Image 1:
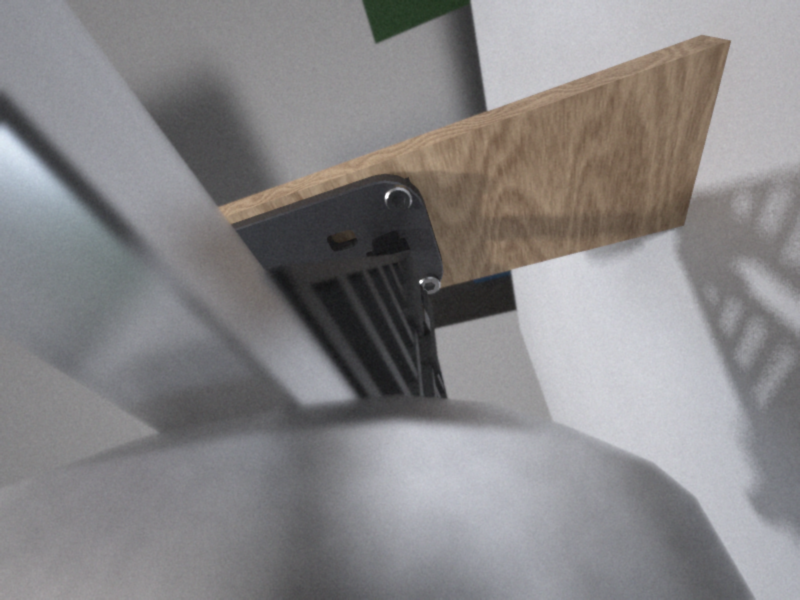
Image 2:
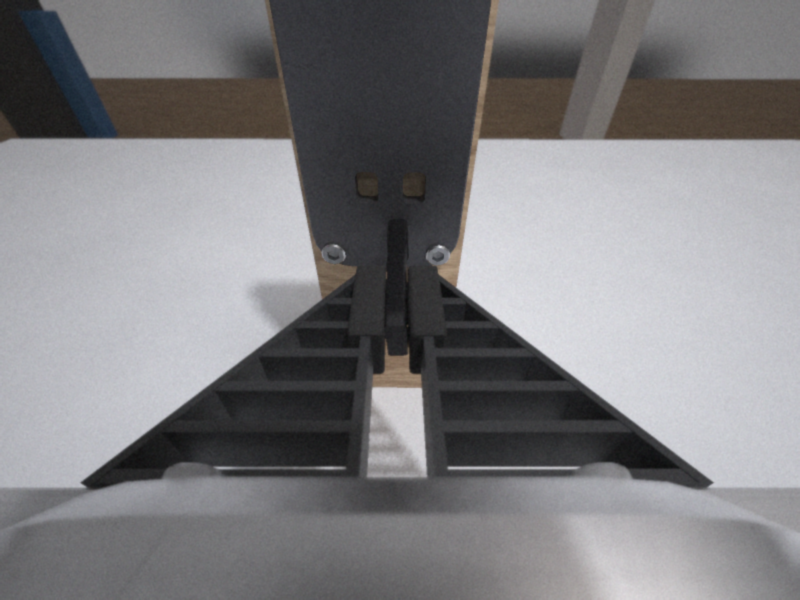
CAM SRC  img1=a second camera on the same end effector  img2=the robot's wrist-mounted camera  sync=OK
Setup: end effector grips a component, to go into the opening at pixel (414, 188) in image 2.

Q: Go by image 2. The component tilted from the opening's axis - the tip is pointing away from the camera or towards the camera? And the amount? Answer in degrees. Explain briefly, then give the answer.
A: If it were straight, the component would be seen about 30° from end-on
It's seen about 37° from end-on
Its rear end leans 37 - 30 = 7° away from the camera, so its tip points towards the camera
=> 7° towards
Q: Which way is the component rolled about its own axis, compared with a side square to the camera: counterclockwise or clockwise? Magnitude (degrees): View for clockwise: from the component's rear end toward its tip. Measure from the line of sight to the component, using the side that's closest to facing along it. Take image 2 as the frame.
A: 4° counterclockwise
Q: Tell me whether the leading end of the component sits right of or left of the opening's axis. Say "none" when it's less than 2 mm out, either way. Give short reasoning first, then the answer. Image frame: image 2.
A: Tip at (398, 230), opening at (414, 188)
Gap along the axis ≈ 0.6 mm
Pushed straight in, it lands at (398, 229)
Its miss has a component of 15.7 px left
Scale that way ≈ 3.9 px/mm
Offset = 15.7 / 3.9 = 4.0 mm
=> Left
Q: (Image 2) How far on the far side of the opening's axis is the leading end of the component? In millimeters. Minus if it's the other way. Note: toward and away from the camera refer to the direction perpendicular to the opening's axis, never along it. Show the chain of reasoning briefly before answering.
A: Image 2: tip at (398, 230), opening at (414, 188)
Image 1: tip at (386, 242), opening at (342, 241)
Let g be the gap along the axis, d the offset away from image 2's camera, and s the offset to the right in image 2
s ≈ -4.0 mm
In image 2 it looks 10.4 mm out along the axis: 0.4 g + 0.91 d + 0.05 s = 10.4
In image 1 it looks -2.3 mm out along the axis: 0.56 g - 0.47 d - 0.68 s = -2.3
Solving: g = 0.6 mm, d = 11.4 mm
=> 11.4
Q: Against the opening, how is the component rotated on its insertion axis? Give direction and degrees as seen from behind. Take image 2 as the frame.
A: Anticlockwise 3°
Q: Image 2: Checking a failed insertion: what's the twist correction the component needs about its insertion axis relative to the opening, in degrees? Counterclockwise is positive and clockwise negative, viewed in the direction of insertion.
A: -3°
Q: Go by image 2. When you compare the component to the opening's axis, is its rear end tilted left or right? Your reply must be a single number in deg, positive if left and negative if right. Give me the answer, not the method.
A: -1
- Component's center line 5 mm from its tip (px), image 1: (388, 252)
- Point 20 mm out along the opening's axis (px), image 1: (333, 289)
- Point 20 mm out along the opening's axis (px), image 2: (415, 230)
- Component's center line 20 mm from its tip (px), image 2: (397, 284)
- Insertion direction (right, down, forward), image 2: [0.02, -0.67, 0.74]
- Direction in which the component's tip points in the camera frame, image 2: [0.01, -0.75, 0.66]
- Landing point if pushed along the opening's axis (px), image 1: (386, 241)
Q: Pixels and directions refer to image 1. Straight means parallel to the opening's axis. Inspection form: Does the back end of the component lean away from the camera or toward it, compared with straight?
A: The back end leans 4° toward the camera.
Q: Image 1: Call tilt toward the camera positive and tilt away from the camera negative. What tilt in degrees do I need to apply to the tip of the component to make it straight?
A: +4°
